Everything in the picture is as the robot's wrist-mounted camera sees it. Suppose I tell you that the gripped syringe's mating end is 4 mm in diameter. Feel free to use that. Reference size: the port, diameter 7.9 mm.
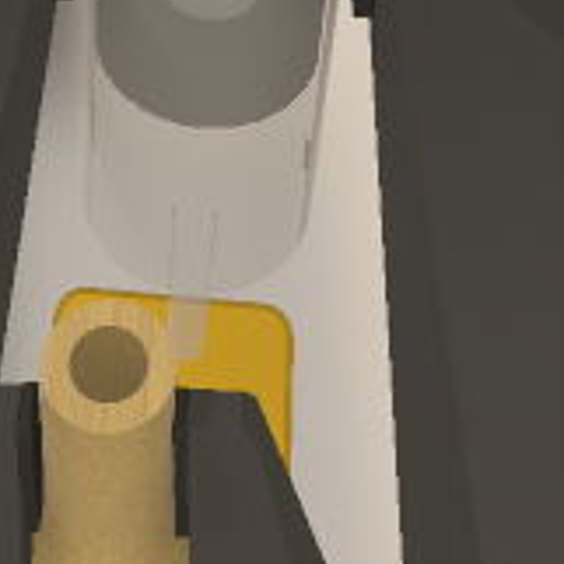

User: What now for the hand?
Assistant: Move the gripped syringe 7.3 mm left and 2.8 mm farther from the camera. Then guide it straight in.

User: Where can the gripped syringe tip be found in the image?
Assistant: [185, 344]

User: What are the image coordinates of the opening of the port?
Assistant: [108, 363]

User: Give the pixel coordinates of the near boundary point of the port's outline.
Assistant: [106, 403]

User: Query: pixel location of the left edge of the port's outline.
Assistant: [68, 362]

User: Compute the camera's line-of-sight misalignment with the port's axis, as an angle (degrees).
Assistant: 32°

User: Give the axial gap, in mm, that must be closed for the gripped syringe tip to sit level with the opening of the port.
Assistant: 7.9 mm

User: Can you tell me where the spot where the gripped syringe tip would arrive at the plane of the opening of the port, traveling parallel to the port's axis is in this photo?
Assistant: [182, 393]
